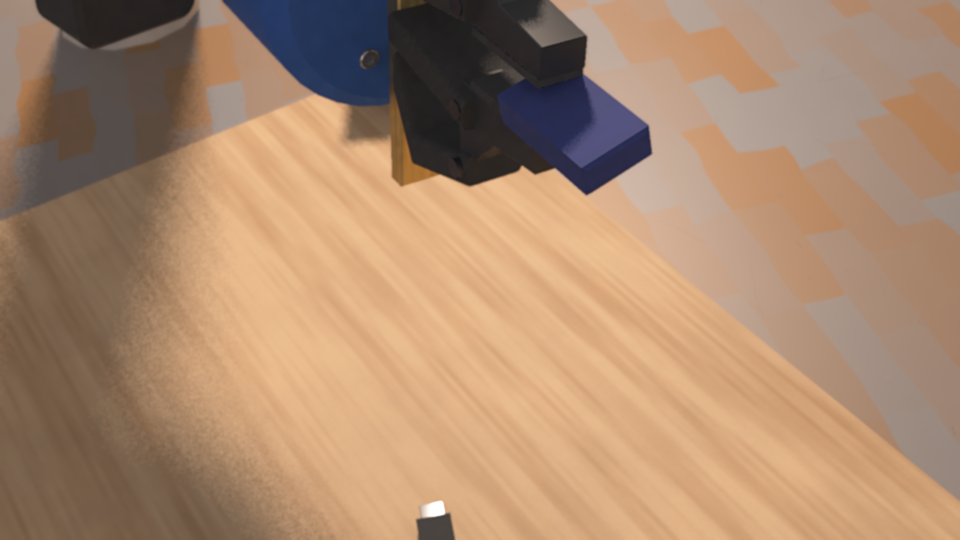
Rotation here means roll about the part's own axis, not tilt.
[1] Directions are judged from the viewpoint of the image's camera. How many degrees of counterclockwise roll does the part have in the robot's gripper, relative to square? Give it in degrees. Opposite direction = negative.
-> +16.2
